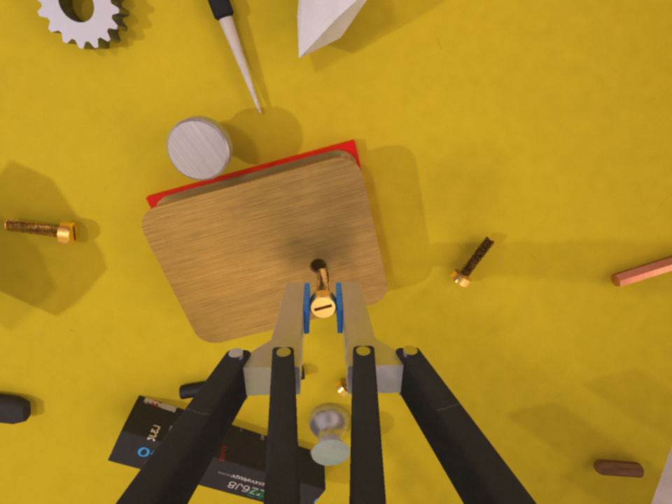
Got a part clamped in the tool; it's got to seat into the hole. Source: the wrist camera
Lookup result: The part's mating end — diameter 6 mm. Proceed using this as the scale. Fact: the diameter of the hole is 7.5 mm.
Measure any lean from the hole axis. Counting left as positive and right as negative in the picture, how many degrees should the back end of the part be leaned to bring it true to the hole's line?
-2°
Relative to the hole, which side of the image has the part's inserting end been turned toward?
Right
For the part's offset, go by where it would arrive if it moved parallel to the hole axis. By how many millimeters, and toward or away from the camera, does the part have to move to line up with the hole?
3.5 mm toward the camera.
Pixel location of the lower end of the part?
[322, 273]
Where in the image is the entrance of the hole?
[318, 266]
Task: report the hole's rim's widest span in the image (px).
15 px
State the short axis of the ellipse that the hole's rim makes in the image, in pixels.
14 px
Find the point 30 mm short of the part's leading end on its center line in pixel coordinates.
[323, 307]
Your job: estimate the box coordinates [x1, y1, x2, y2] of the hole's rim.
[311, 259, 326, 272]
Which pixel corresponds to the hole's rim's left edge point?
[310, 266]
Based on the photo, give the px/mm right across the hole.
2.1
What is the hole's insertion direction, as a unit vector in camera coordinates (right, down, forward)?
[-0.06, -0.44, 0.90]
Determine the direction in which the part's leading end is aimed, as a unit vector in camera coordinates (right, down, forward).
[-0.03, -0.44, 0.90]
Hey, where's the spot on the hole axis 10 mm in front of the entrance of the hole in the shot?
[319, 276]
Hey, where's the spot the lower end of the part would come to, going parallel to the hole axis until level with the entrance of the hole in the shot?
[322, 272]
